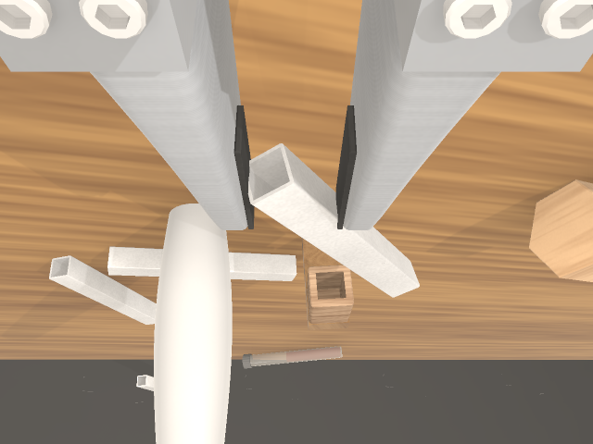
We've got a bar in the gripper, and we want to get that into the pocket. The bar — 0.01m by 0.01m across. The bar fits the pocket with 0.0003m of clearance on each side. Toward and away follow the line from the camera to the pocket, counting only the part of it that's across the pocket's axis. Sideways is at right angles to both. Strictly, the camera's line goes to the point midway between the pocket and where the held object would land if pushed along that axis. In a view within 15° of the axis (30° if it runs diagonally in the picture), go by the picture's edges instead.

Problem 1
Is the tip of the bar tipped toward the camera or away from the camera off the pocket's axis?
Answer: away

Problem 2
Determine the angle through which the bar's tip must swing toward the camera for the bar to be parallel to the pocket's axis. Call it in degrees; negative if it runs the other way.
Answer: 14.7

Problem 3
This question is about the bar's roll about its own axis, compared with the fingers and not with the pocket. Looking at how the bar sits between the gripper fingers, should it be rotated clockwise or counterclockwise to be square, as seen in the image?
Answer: Clockwise

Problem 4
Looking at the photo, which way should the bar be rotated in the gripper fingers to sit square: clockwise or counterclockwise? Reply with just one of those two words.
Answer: clockwise

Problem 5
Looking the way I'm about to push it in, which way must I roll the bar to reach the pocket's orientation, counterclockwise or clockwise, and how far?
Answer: Clockwise, 10.9°.

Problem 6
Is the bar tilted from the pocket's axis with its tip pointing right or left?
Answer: right
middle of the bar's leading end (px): [400, 278]
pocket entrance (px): [330, 285]
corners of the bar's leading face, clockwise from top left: [382, 271], [409, 259], [420, 286], [391, 298]
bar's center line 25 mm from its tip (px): [373, 257]
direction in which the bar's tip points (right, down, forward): [0.48, 0.33, 0.81]
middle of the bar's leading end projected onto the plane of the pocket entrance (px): [389, 300]
